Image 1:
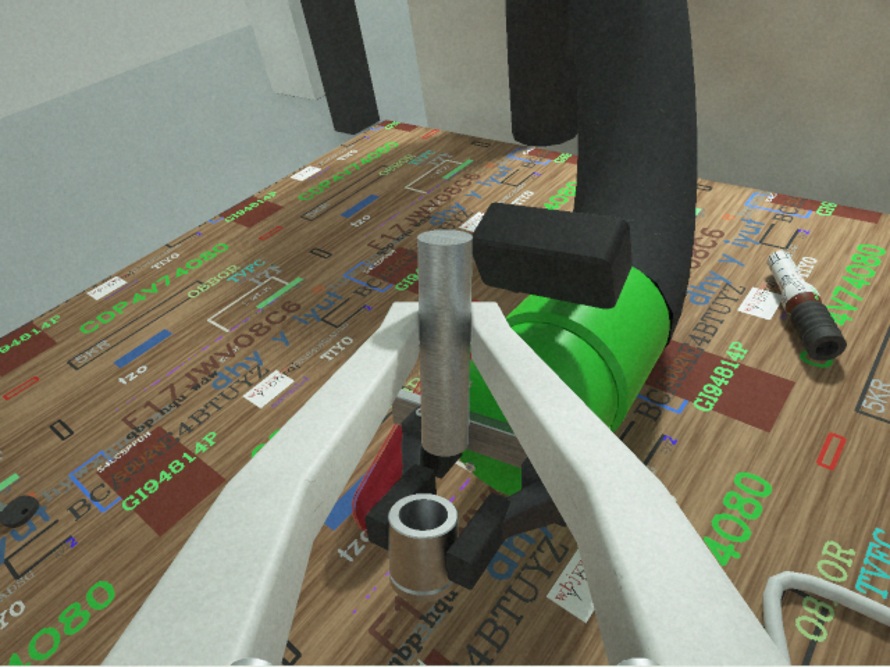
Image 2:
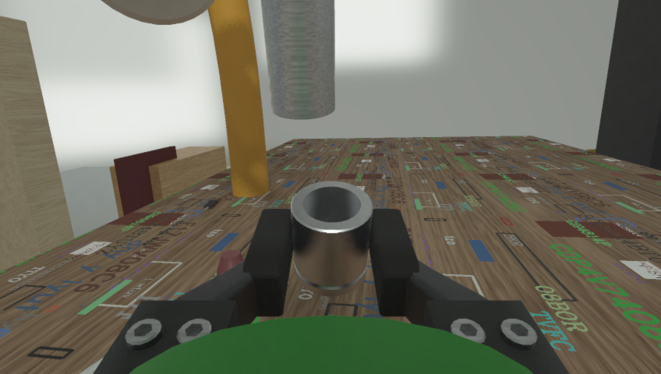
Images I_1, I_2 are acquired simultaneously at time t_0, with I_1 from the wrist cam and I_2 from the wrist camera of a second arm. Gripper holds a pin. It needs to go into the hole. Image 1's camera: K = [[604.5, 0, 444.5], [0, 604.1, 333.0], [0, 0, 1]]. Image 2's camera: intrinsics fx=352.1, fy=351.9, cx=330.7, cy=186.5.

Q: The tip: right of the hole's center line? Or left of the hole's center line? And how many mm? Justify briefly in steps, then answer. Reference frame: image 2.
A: Tip at (303, 108), hole at (331, 203)
Gap along the axis ≈ 27.7 mm
Pushed straight in, it lands at (306, 206)
Its miss has a component of 25.1 px left
Scale that way ≈ 3.73 px/mm
Offset = 25.1 / 3.73 = 6.7 mm
So: 6.7 mm left
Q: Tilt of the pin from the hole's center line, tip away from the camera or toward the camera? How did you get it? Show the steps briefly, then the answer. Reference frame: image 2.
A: If it were straight, the pin would be seen about 67° from end-on
It's seen about 71° from end-on
Its back end leans 71 - 67 = 4° away from the camera, so its tip points toward the camera
So: toward
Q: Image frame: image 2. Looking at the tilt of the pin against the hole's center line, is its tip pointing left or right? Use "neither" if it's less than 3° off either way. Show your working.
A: Tip at (303, 108)
20 mm back along its center line: (298, 6)
If it were straight, that would be at (300, 7)
The difference has a component of 2.2 px left
At about 5.29 px/mm, that's 2.2 / 5.29 = 0.4 mm
Its back end leans asin(0.4 / 20) = 1° that way, so its tip points right
So: neither
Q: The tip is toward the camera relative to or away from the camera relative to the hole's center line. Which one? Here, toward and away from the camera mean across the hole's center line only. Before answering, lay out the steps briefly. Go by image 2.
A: Image 2: tip at (303, 108), hole at (331, 203)
Image 1: tip at (445, 442), hole at (423, 514)
Let g be the gap along the axis, d the offset away from image 2's camera, and s the offset to the right in image 2
s ≈ -6.7 mm
In image 2 it looks 20.8 mm out along the axis: 0.79 g + 0.62 d + 0.03 s = 20.8
In image 1 it looks 20.5 mm out along the axis: 0.79 g - 0.52 d + 0.32 s = 20.5
Solving: g = 27.7 mm, d = -1.4 mm
So: toward
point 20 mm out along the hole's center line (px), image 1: (423, 460)
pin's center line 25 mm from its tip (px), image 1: (445, 367)
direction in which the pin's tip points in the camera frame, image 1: [0.00, 0.91, 0.42]
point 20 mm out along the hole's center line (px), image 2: (333, 136)
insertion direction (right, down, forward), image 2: [-0.01, 0.81, 0.58]
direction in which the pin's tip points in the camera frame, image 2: [0.01, 0.85, 0.52]
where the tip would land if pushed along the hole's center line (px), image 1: (443, 519)
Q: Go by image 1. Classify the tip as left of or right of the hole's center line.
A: right
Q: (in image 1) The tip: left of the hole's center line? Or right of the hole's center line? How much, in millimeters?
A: 6.5 mm right
